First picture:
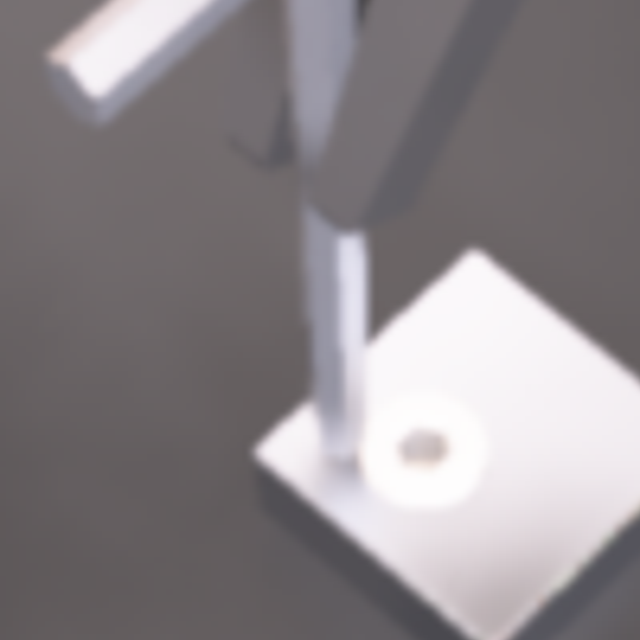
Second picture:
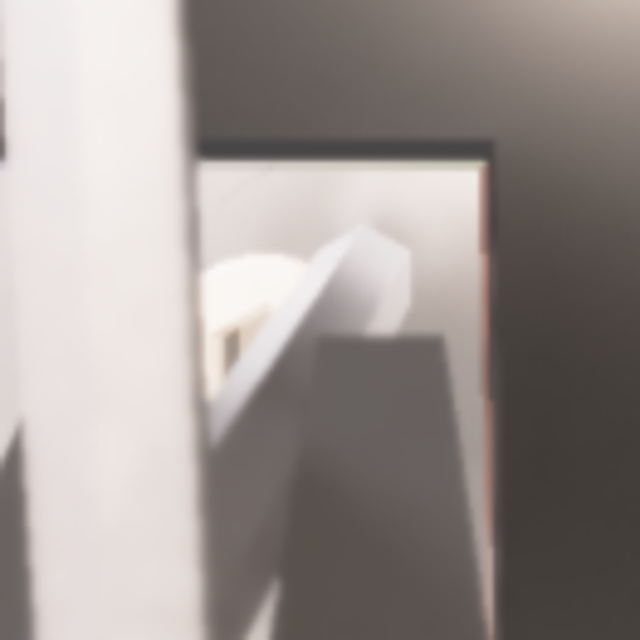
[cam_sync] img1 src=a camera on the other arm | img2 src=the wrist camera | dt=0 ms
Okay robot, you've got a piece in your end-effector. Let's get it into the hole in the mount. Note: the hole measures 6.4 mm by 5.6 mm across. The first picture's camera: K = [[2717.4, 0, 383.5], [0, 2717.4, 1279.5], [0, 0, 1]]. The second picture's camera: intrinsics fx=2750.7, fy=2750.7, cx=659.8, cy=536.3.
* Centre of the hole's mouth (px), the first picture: (423, 444)
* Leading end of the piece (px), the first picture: (341, 435)
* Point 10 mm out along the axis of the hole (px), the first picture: (423, 389)
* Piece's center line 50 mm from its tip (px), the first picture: (324, 110)
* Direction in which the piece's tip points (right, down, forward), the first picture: [0.01, 0.27, 0.96]
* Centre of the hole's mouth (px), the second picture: (266, 365)
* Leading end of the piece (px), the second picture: (365, 274)
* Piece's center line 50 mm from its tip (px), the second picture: (243, 477)
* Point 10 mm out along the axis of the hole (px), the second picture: (242, 400)
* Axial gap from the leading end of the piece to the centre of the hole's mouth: 0.17 cm
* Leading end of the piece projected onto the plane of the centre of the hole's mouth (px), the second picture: (368, 270)
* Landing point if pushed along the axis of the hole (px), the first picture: (341, 444)

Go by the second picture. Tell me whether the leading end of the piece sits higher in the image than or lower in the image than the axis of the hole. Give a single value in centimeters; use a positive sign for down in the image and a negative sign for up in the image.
-0.59

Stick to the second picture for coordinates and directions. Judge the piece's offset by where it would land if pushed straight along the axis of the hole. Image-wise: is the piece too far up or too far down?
Too far up
